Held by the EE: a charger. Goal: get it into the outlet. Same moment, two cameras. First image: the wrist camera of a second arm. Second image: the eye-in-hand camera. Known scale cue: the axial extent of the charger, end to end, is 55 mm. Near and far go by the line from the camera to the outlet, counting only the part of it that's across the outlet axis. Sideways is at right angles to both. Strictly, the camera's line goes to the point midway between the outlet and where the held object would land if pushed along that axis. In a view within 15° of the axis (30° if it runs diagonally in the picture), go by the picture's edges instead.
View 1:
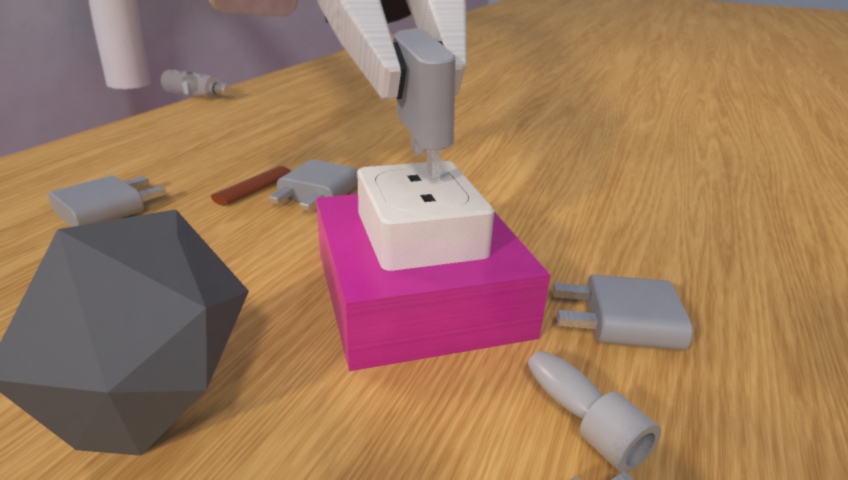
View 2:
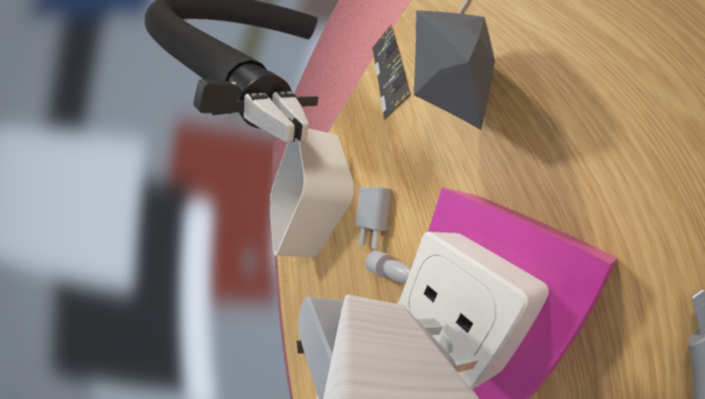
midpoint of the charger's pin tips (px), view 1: (425, 163)
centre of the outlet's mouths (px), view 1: (420, 187)
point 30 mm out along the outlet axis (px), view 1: (422, 121)
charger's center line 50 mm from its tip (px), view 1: (423, 55)
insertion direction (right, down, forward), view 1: [-0.03, 0.87, 0.49]
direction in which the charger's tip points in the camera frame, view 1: [0.01, 0.79, 0.61]
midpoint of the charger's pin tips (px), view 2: (453, 342)
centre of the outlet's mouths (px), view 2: (446, 307)
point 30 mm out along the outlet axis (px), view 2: (388, 319)
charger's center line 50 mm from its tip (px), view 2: (328, 348)
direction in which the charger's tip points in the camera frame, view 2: [0.90, 0.23, 0.37]
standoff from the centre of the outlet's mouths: 5.7 mm
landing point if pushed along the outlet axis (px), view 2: (462, 338)
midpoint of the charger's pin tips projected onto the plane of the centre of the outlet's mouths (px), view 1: (424, 174)

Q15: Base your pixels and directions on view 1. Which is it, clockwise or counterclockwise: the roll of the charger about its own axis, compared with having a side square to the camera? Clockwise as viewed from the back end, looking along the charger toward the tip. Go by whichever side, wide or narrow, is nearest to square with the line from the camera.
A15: counterclockwise

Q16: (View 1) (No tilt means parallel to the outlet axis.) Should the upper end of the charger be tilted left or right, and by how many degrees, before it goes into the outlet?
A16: Right, 3 degrees

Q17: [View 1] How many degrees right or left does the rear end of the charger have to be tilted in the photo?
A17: 3° right.

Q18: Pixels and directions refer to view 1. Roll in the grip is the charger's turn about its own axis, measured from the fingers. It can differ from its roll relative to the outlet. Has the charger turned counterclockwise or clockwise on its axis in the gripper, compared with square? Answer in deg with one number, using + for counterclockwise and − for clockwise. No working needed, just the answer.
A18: 5

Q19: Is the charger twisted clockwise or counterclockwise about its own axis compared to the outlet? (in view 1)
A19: counterclockwise

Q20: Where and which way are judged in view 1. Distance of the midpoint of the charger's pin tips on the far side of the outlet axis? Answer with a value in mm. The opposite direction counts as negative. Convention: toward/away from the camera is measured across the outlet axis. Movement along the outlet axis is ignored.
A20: 15.0

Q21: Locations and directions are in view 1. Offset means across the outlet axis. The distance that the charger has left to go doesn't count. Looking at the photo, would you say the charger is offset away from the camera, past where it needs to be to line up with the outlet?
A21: Yes

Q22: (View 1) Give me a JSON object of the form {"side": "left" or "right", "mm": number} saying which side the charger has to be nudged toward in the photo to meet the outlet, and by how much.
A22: {"side": "left", "mm": 1.6}

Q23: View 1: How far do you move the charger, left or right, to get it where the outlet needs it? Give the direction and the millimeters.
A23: 1.6 mm left

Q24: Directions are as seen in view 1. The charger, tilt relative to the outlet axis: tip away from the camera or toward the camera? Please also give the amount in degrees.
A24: away, 9°

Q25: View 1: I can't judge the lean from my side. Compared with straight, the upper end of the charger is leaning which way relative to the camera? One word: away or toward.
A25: toward

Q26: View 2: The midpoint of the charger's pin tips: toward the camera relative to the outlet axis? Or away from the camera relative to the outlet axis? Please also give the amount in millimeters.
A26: toward, 4.5 mm

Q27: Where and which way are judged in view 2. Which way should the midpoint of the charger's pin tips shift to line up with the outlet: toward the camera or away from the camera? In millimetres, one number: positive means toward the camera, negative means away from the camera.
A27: -4.5
